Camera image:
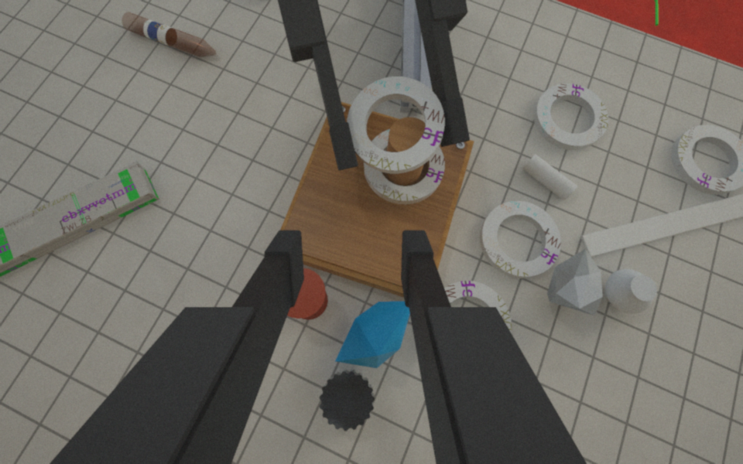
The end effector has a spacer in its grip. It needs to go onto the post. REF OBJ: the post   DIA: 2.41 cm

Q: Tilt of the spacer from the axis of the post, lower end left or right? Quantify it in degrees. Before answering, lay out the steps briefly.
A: Lower end at (395, 127)
10 mm back along its center line: (394, 120)
If it were straight, that would be at (397, 117)
The difference has a component of 1.7 px left
At about 1.91 px/mm, that's 1.7 / 1.91 = 0.9 mm
Its upper end leans asin(0.9 / 10) = 5° that way, so its lower end points right
So: 5 degrees right
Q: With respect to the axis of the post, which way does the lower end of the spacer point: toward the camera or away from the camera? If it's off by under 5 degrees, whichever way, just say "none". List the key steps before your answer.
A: If it were straight, the spacer would be seen about 31° from end-on
It's seen about 21° from end-on
Its upper end leans 31 - 21 = 10° toward the camera, so its lower end points away from the camera
So: Away
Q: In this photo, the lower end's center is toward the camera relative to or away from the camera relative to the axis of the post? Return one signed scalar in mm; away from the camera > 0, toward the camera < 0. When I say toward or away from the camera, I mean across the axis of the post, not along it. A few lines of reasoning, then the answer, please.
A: Lower end at (395, 127), post at (410, 135)
Gap along the axis ≈ 5.5 mm
Pushed straight on, it lands at (394, 132)
Its miss has a component of 0.5 px away from the camera
Scale that way ≈ 1.59 px/mm
Offset = 0.5 / 1.59 = 0.3 mm
So: 0.3
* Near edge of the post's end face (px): (406, 155)
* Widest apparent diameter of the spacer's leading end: 95 px
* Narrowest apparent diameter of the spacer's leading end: 90 px
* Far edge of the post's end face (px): (413, 117)
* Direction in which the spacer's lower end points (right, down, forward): [0.10, 0.11, 0.99]
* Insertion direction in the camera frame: [-0.02, 0.28, 0.96]
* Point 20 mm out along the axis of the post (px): (414, 115)
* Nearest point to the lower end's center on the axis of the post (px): (411, 130)
